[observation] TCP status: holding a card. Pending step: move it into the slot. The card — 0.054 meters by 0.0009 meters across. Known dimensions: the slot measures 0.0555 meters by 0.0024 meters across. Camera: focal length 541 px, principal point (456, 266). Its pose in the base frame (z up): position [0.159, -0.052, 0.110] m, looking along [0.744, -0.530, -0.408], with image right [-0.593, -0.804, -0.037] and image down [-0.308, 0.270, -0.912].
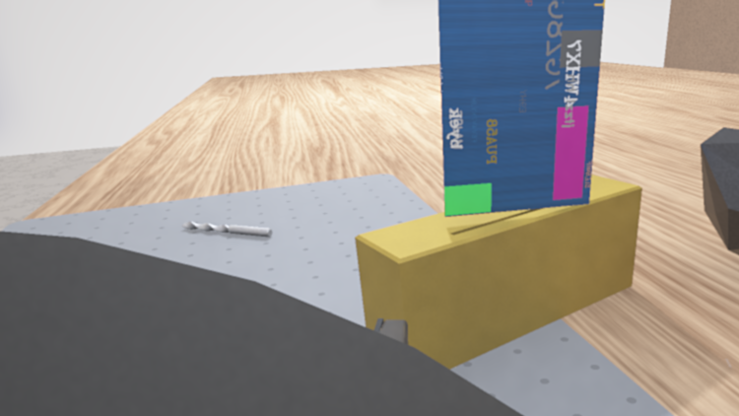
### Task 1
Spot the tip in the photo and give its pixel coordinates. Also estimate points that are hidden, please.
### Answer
(518, 210)
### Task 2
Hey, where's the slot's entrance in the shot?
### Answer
(513, 215)
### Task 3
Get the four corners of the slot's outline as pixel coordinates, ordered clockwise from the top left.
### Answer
(449, 233), (565, 199), (569, 200), (453, 235)
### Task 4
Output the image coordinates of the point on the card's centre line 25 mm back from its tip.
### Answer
(520, 139)
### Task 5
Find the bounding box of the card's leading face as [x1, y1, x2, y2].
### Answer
[448, 204, 585, 217]
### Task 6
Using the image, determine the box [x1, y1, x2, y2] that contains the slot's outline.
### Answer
[449, 199, 569, 235]
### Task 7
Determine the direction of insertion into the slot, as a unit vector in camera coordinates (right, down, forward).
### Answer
[0.04, 0.91, 0.41]
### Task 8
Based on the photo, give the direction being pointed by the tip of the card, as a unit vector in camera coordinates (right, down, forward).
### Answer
[0.02, 0.92, 0.40]
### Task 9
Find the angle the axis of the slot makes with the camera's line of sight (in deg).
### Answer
71
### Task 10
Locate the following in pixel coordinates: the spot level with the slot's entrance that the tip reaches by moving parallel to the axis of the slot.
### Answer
(518, 216)
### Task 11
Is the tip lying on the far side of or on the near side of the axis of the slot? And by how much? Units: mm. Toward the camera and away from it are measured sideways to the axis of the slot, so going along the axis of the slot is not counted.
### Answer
0 mm
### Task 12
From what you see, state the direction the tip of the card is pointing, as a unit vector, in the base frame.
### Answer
[0.00, 0.02, -1.00]
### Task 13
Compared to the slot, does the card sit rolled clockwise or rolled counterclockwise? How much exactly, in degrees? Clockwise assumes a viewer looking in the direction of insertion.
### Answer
24° clockwise
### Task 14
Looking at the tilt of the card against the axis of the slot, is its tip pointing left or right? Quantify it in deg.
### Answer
1° left
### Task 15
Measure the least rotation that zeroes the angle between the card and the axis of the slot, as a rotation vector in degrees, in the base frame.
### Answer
[-1, 0, 0]
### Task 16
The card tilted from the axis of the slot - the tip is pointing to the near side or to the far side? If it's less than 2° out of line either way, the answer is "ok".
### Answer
ok
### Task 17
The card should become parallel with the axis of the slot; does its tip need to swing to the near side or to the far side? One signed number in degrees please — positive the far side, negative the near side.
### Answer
1
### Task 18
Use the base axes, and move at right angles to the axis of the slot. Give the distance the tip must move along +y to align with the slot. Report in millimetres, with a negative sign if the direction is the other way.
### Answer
1
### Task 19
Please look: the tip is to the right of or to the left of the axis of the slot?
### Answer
Right
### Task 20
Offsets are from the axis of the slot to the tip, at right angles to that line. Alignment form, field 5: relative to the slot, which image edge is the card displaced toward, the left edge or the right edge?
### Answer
Right edge
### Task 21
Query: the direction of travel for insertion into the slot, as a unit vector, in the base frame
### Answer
[0.00, 0.00, -1.00]
